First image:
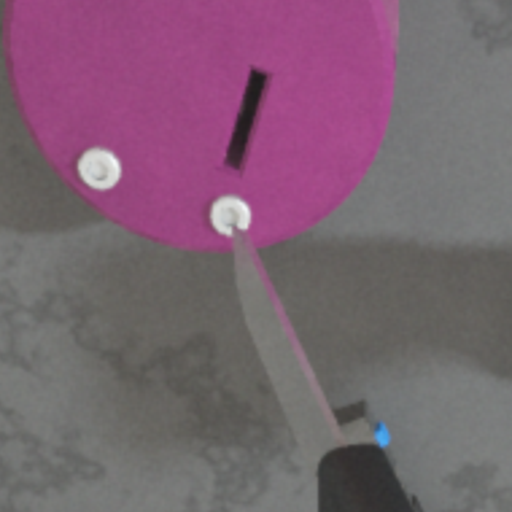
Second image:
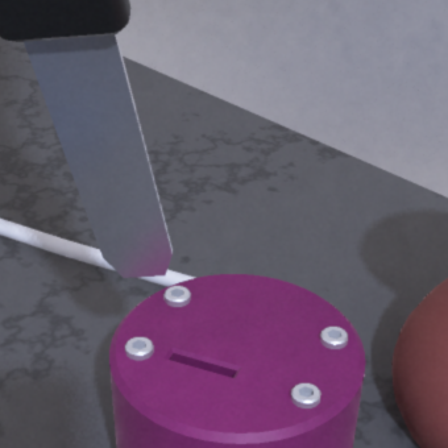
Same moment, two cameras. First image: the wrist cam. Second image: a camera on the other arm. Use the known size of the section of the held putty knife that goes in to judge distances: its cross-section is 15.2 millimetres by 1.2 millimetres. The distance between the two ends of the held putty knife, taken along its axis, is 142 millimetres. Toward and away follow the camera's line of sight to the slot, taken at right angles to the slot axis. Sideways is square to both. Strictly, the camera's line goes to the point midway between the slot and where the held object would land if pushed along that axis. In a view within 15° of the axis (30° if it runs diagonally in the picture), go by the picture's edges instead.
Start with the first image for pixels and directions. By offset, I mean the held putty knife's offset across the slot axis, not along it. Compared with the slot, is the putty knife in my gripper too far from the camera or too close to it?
It's too far from the camera.
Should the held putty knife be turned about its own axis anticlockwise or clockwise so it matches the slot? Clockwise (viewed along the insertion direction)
Clockwise
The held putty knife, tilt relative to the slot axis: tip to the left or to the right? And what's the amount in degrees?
19 degrees left
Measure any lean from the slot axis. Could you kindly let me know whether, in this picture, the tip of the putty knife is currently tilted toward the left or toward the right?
The tip is tilted toward the left.
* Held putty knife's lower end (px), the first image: x=235, y=253
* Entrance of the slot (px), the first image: x=244, y=122
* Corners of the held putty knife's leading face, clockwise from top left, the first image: x=231, y=226, x=235, y=225, x=239, y=280, x=235, y=281
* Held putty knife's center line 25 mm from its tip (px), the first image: x=271, y=334
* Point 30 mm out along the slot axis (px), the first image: x=222, y=180
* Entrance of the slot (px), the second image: x=202, y=362
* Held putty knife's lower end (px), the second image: x=144, y=275
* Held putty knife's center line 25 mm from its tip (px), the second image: x=121, y=202
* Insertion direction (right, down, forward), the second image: [-0.03, 0.75, 0.66]
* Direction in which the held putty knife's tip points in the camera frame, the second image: [0.10, 0.52, 0.85]
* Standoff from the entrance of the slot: 26 mm
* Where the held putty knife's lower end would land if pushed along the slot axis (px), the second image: x=148, y=362
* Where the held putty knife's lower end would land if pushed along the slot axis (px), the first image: x=252, y=199
